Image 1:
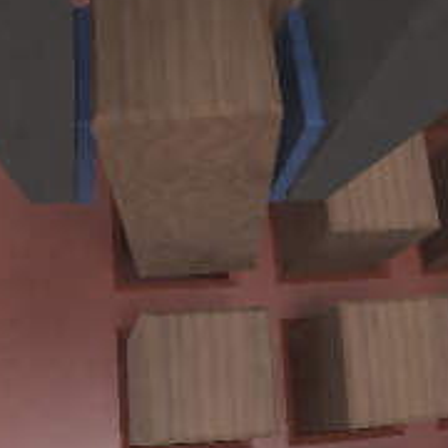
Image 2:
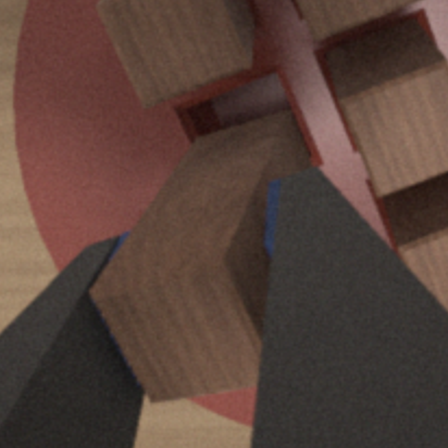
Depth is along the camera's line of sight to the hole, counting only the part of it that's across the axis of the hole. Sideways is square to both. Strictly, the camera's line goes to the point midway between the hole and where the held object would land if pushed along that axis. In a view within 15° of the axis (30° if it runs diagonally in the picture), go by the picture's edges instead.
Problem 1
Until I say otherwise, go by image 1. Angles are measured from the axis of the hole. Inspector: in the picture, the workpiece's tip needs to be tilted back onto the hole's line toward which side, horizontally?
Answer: Left
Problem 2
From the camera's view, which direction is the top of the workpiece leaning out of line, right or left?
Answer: Left
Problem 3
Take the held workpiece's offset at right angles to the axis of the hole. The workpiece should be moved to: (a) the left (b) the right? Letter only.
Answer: a
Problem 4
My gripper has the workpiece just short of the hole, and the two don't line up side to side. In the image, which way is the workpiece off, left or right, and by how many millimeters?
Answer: Right, 3.0 mm
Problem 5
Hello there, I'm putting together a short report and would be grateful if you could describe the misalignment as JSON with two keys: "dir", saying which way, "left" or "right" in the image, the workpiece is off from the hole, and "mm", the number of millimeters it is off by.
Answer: {"dir": "right", "mm": 3.0}
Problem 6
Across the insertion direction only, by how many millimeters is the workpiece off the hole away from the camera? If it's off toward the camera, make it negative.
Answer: -1.6 mm
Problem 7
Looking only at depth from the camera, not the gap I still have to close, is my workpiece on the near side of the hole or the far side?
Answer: It's on the near side.
